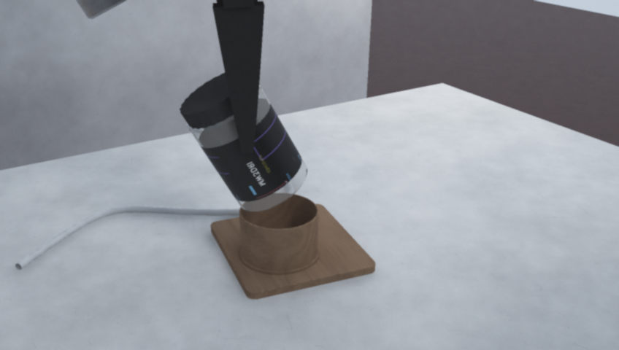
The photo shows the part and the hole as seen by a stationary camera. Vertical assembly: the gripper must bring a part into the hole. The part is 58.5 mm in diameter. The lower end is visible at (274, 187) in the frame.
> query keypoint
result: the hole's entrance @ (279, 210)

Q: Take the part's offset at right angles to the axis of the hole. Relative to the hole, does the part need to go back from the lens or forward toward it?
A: Back from the lens, 20 mm.
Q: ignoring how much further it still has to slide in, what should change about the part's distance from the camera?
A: make it farther
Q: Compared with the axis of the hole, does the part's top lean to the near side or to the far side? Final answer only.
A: Near side
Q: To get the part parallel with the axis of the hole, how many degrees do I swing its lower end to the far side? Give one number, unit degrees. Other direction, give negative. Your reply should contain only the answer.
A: -6
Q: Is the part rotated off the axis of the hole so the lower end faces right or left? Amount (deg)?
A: Right, 28°
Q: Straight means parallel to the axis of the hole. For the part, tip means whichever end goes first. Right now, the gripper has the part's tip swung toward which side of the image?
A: Right
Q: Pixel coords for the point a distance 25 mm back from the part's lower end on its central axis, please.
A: (258, 161)
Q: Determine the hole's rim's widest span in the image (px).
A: 76 px
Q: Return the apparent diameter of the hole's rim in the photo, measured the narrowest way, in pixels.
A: 36 px
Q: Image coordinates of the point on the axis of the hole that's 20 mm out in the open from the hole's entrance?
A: (279, 187)
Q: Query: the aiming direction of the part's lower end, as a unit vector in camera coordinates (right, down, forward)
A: [0.44, 0.76, 0.48]
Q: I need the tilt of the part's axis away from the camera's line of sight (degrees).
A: 62°
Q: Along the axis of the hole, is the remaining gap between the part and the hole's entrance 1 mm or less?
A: No
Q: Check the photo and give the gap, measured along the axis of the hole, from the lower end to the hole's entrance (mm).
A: 31 mm
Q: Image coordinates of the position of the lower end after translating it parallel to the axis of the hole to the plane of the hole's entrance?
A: (274, 222)
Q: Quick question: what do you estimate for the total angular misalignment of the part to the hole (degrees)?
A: 28°
